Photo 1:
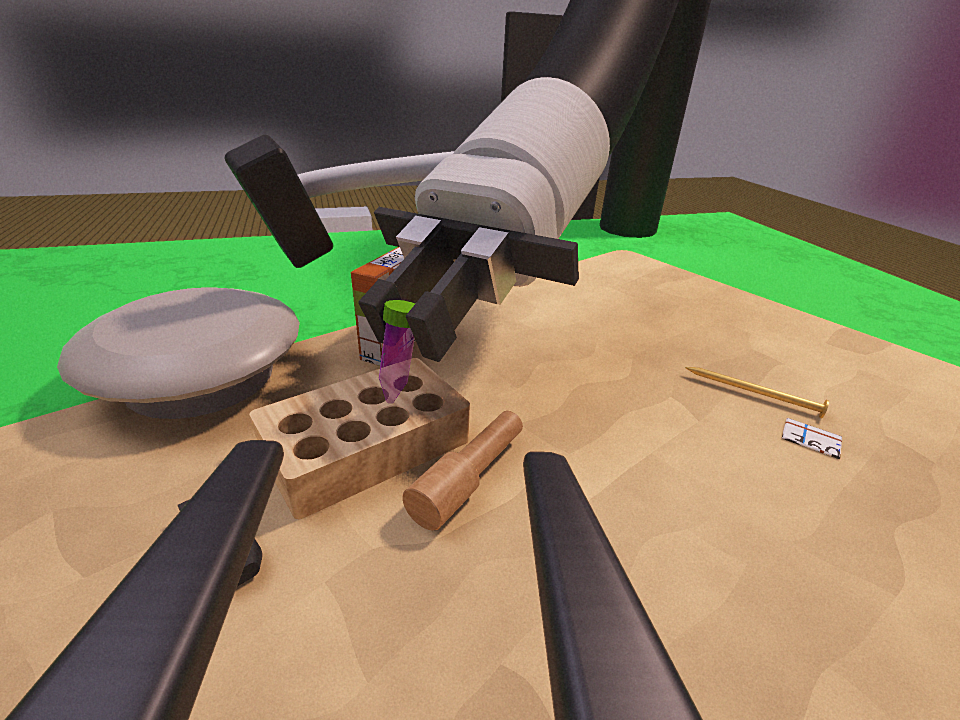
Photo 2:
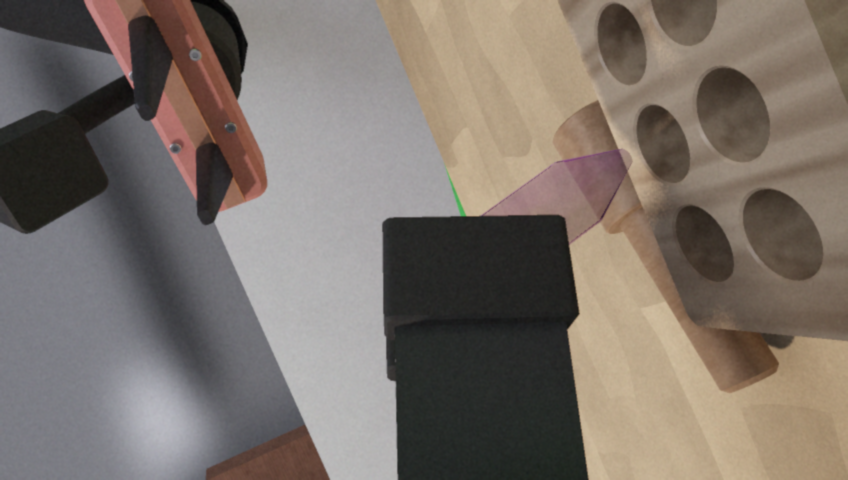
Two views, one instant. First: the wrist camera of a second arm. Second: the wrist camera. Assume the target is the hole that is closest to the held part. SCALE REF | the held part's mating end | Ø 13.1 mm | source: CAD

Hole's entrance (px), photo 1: (392, 415)
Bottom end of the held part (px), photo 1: (389, 401)
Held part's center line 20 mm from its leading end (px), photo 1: (395, 362)
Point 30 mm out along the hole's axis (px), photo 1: (388, 361)
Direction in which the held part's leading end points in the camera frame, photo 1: [-0.20, 0.90, 0.39]
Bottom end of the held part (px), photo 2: (625, 156)
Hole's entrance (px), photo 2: (660, 145)
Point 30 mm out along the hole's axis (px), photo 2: (514, 205)
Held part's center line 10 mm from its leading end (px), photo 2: (583, 187)
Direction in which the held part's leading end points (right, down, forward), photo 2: [0.80, -0.57, 0.21]
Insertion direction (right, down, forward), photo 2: [0.91, -0.37, 0.18]
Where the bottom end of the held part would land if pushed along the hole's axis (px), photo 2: (661, 141)
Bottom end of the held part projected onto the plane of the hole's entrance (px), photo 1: (390, 414)
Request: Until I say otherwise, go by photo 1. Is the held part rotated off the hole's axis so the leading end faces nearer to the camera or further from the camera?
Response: Nearer
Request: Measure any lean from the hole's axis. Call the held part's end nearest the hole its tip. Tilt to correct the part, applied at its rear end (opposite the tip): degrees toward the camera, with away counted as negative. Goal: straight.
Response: 7°
